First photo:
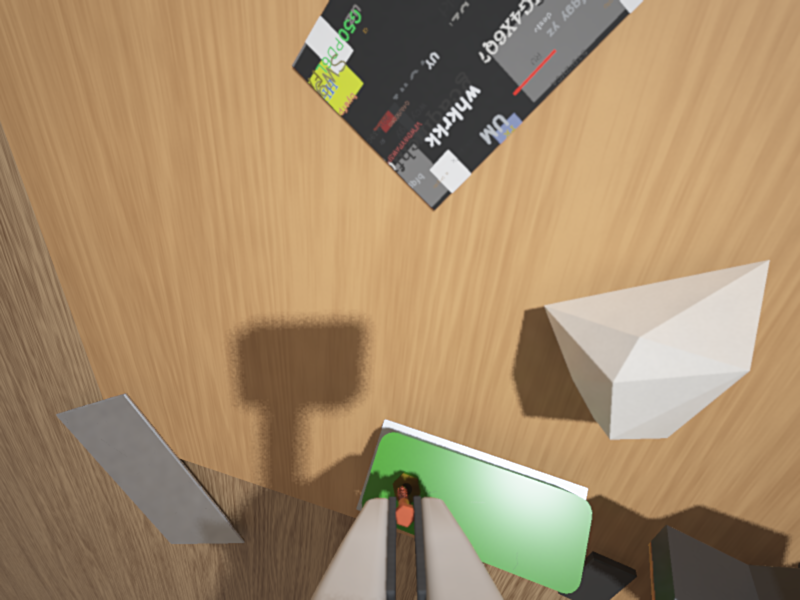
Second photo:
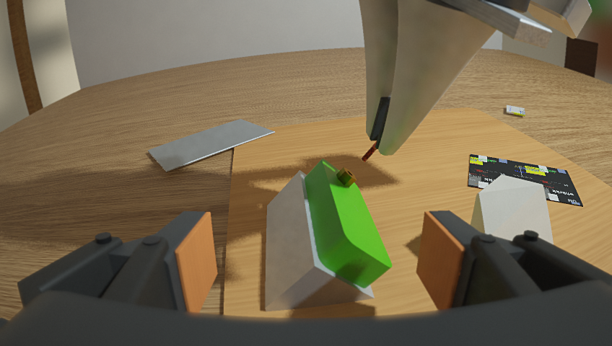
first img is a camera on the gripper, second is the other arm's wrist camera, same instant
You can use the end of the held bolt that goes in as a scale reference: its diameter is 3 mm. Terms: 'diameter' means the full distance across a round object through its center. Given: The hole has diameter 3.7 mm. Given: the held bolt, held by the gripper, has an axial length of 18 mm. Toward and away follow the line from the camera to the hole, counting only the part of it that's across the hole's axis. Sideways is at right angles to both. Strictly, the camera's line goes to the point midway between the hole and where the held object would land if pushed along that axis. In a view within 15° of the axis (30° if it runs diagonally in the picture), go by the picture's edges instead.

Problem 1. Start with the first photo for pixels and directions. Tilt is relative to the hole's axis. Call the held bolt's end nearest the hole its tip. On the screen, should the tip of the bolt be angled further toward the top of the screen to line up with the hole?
No
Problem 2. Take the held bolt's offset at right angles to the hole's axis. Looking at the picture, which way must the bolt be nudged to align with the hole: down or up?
Down
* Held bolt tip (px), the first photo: (402,491)
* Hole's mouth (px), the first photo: (406,489)
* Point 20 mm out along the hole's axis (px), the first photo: (401,500)
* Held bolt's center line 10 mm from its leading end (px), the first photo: (403,504)
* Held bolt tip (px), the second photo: (363,159)
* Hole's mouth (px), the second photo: (350,173)
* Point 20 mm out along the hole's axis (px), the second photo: (376,146)
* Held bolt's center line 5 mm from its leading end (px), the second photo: (369,153)
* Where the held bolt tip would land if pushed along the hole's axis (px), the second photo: (350,173)
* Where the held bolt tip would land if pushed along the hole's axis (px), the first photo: (404,486)
